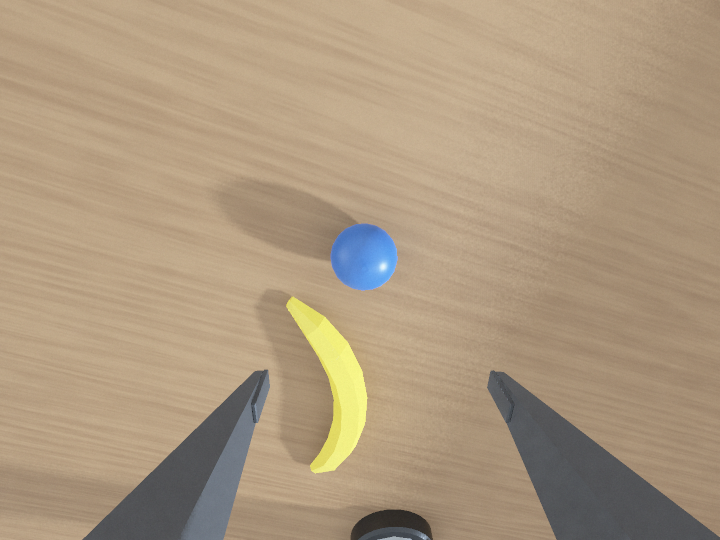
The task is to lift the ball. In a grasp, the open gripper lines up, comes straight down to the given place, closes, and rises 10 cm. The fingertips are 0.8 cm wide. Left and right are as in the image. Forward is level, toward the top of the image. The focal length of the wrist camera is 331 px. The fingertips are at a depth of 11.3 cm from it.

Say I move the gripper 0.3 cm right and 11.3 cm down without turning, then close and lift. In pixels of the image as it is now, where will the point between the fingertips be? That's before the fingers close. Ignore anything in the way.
(371, 261)

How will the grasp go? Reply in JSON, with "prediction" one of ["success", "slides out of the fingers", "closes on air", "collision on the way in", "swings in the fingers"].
{"prediction": "success"}

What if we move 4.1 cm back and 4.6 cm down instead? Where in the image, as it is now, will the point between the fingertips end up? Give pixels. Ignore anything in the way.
(371, 381)

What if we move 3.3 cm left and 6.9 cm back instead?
(297, 512)
